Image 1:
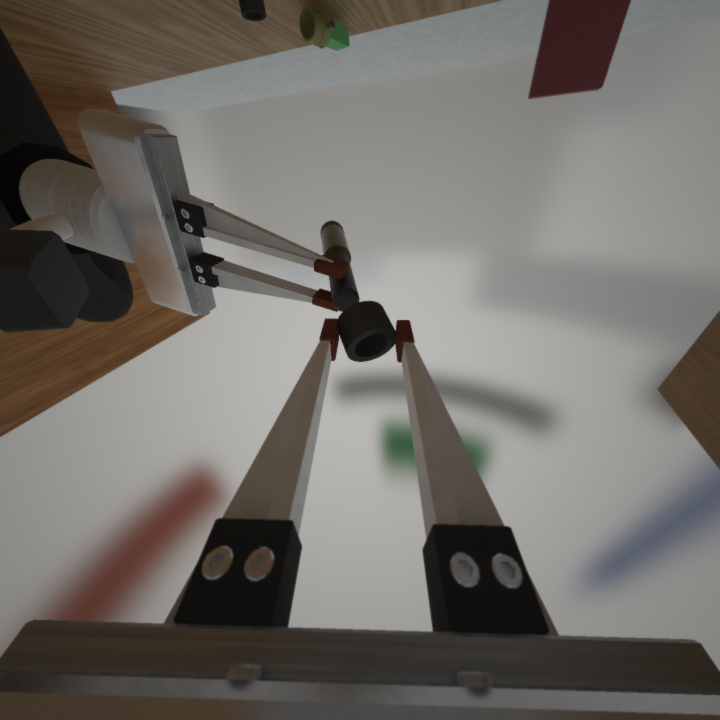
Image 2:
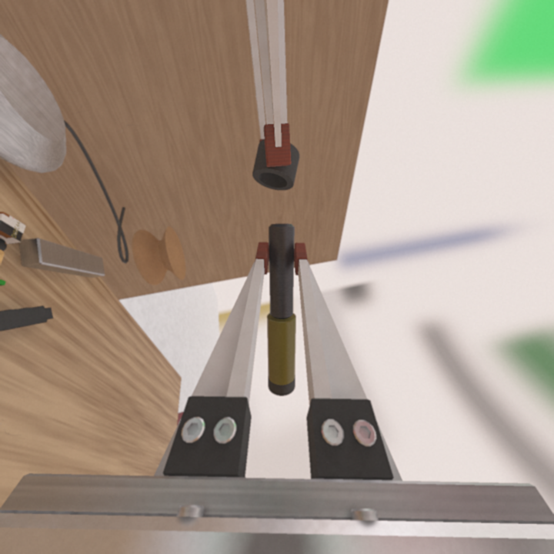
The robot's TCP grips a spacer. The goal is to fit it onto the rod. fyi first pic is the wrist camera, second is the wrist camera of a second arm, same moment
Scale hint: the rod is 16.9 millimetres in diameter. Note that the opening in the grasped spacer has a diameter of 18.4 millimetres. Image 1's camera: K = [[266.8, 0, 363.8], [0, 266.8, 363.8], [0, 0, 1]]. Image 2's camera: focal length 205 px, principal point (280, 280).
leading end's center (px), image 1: (360, 319)
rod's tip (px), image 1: (346, 301)
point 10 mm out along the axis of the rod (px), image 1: (347, 310)
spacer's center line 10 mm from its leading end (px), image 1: (367, 333)
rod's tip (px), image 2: (281, 223)
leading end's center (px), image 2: (273, 180)
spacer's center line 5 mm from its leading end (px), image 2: (274, 172)
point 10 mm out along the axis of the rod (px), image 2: (281, 207)
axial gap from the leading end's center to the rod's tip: 26.3 mm
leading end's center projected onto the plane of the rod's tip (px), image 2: (273, 223)
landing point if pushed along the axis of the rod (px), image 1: (354, 294)

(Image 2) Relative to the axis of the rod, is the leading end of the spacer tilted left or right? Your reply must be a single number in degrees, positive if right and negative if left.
-12

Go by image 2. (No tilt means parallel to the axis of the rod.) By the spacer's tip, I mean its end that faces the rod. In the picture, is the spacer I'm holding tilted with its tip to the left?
Yes

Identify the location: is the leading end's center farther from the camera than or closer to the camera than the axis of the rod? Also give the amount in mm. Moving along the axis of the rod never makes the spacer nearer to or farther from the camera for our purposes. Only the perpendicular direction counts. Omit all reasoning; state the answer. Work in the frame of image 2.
4.3 mm farther

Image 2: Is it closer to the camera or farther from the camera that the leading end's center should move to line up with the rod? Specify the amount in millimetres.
4.3 mm closer

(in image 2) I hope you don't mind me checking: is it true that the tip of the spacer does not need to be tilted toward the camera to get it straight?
Yes

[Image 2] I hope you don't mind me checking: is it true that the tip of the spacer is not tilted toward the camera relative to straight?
No

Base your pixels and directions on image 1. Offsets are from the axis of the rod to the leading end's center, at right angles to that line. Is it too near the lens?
Yes

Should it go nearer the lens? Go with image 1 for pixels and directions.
No
